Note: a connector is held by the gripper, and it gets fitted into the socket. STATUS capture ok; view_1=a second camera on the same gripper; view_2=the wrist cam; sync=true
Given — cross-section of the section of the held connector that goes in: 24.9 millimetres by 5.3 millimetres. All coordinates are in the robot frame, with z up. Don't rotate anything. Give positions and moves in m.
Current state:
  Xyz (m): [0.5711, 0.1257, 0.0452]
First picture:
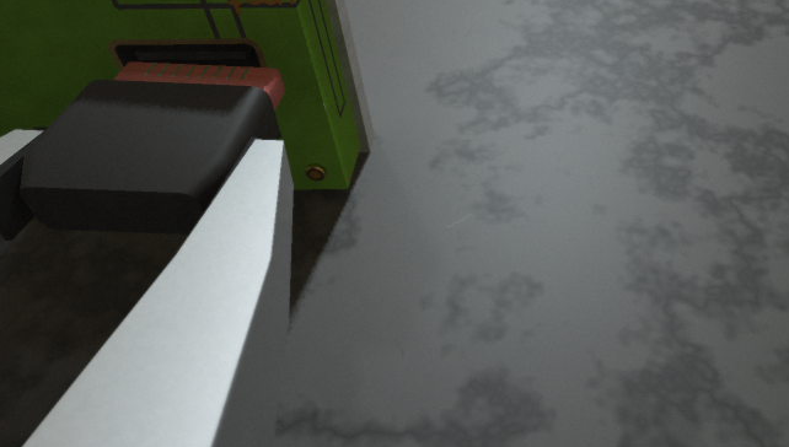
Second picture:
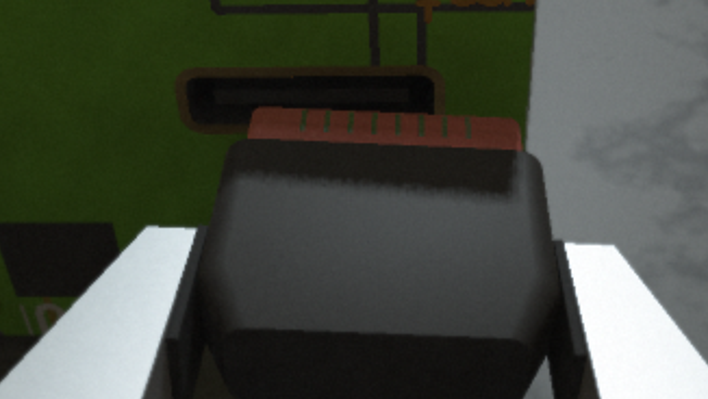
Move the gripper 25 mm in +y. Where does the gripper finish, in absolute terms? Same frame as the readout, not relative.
[0.5711, 0.1507, 0.0452]
